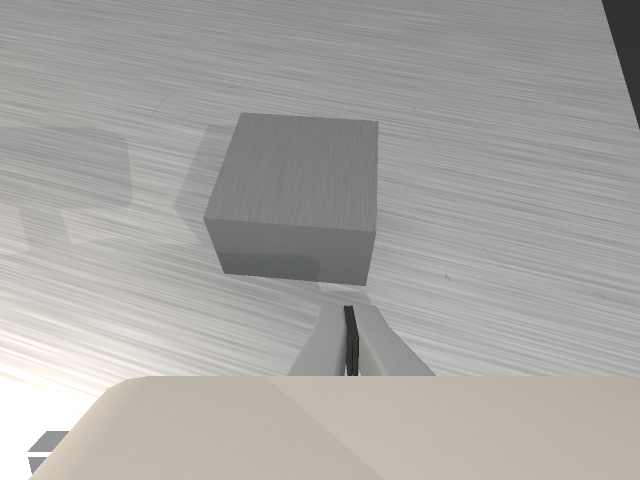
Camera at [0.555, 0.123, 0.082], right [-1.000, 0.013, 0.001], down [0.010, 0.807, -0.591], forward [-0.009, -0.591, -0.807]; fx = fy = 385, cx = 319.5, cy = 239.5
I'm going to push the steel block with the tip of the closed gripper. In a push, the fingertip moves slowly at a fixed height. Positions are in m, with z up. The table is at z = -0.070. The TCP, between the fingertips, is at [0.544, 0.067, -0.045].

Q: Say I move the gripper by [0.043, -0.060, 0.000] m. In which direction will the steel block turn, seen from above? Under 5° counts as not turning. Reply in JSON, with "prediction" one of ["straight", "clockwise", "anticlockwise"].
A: {"prediction": "clockwise"}

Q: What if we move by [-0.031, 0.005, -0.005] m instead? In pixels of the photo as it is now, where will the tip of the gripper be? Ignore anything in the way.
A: [434, 340]

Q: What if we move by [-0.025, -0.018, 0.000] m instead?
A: [411, 278]

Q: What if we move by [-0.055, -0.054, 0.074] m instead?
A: [547, 31]

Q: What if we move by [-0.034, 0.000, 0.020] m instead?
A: [461, 295]
